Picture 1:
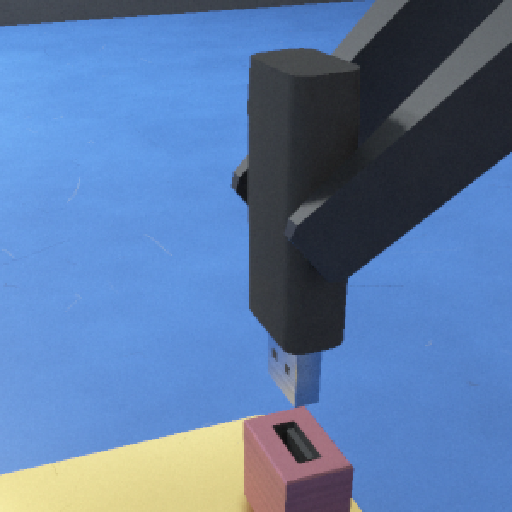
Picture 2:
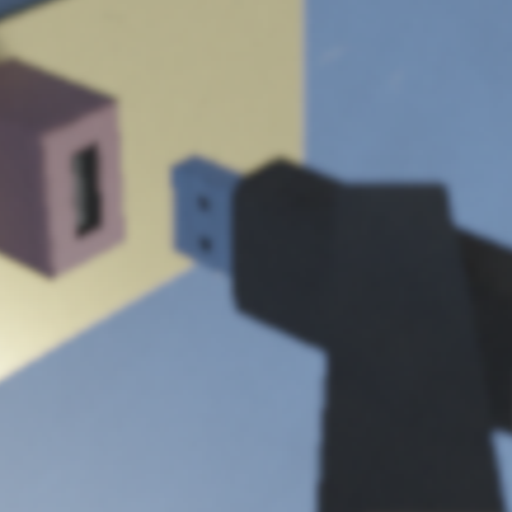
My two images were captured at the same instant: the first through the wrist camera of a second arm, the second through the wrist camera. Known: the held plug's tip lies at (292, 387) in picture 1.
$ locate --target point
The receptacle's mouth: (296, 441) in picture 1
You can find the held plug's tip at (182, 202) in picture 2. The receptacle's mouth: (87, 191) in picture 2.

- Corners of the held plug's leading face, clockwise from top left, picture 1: (267, 372), (290, 367), (319, 403), (294, 409)
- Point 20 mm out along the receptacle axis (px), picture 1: (299, 348)
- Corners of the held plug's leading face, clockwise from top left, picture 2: (167, 164), (194, 151), (196, 238), (171, 252)
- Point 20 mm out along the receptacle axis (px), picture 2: (206, 244)
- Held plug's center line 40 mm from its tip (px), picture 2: (453, 318)
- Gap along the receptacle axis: 14.1 mm
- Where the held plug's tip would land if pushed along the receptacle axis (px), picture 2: (99, 166)
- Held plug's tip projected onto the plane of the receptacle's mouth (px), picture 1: (290, 451)
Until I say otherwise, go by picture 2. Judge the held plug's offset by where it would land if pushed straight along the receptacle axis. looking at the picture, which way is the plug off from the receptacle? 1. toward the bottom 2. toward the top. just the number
2
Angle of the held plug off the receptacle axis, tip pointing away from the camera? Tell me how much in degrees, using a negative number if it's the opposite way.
0
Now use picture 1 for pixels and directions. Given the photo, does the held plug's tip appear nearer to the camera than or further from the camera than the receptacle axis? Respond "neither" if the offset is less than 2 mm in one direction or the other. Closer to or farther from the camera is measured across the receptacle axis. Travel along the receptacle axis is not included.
Nearer
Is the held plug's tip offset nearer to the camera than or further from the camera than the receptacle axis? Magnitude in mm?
Nearer, 3.3 mm
